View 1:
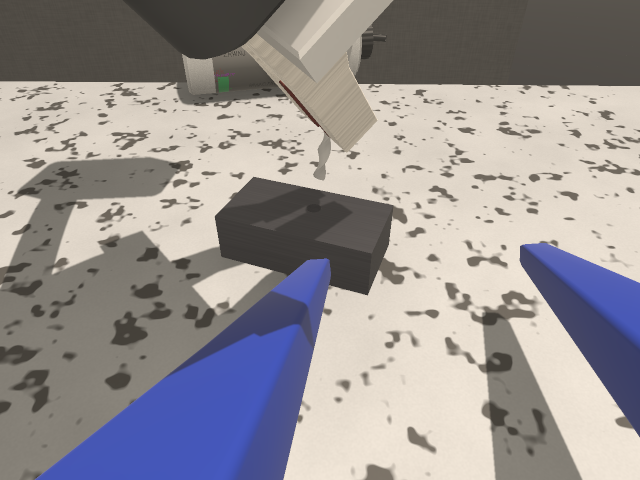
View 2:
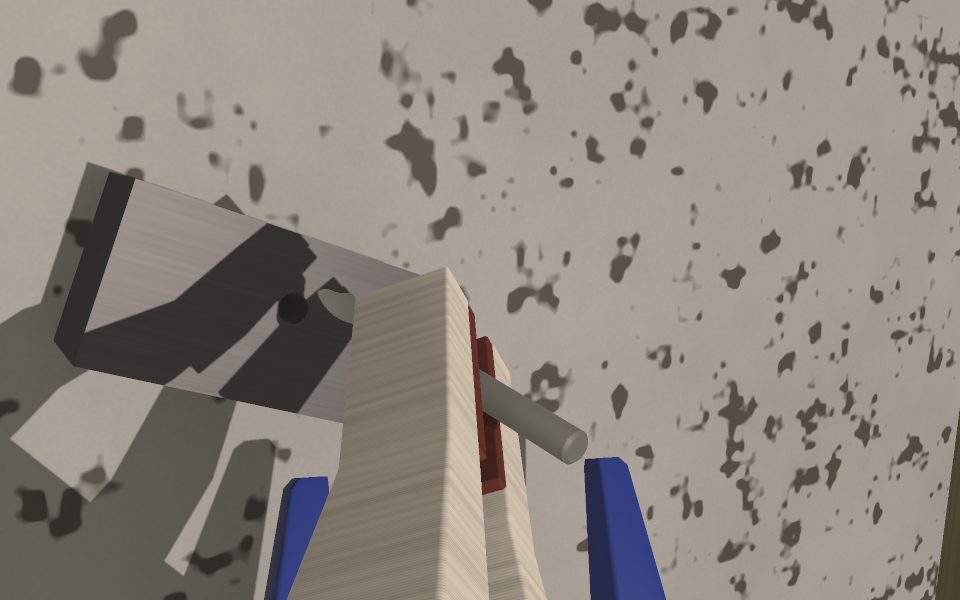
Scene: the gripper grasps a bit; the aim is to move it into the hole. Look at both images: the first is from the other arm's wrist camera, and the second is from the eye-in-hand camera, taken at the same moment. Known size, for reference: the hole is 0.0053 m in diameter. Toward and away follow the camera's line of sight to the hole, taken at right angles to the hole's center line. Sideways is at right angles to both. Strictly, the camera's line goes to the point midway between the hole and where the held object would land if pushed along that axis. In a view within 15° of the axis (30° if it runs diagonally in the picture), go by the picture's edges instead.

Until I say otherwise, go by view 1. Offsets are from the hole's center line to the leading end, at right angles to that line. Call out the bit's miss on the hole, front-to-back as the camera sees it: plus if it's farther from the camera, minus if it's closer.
+3.8 mm
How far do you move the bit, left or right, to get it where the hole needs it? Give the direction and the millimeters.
1.8 mm left
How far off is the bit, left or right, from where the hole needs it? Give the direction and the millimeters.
1.8 mm right
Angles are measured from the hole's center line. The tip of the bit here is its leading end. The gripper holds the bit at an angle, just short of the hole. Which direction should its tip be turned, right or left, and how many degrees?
Right, 8 degrees
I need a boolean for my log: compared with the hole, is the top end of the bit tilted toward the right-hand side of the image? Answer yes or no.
yes
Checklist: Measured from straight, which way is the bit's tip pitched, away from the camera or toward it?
The tip is pitched 11° away from the camera.
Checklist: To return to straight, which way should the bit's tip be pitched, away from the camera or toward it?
The tip should be pitched 11° toward the camera.
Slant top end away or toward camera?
away
